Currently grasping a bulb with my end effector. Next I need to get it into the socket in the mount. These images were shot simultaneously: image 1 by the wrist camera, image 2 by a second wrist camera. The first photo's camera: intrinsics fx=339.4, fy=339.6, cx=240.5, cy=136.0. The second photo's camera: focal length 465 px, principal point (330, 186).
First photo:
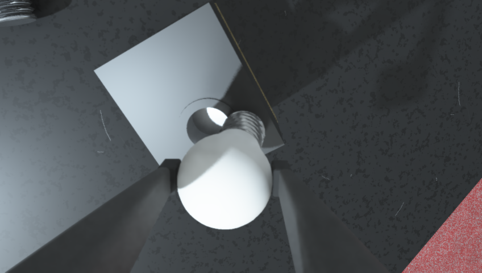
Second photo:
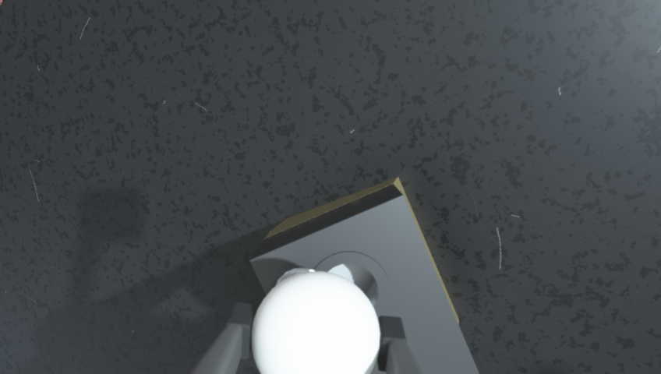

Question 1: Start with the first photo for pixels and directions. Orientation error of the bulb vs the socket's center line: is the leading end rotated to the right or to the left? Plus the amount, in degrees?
right, 9°
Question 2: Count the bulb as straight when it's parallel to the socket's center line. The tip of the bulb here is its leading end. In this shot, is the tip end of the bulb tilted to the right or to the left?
It's tilted to the right.
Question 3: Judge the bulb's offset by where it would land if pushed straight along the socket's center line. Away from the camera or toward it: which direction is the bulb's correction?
Away from the camera.
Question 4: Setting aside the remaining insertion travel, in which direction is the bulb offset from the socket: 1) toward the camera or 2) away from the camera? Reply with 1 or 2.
1
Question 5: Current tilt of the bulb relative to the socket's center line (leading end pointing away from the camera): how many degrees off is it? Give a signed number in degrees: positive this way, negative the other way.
-8
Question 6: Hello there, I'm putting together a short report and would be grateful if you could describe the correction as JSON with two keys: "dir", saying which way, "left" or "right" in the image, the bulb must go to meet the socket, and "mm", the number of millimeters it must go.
{"dir": "left", "mm": 21.3}
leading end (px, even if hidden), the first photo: (244, 129)
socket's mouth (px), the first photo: (208, 129)
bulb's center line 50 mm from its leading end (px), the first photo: (226, 175)
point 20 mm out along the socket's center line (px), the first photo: (205, 141)
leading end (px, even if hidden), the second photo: (301, 294)
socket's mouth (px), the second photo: (348, 292)
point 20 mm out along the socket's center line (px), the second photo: (349, 308)
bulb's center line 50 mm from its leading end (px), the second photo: (314, 331)
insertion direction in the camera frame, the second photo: [0.03, -0.13, 0.99]
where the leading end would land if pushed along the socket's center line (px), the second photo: (302, 291)
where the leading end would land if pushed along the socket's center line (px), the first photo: (244, 127)
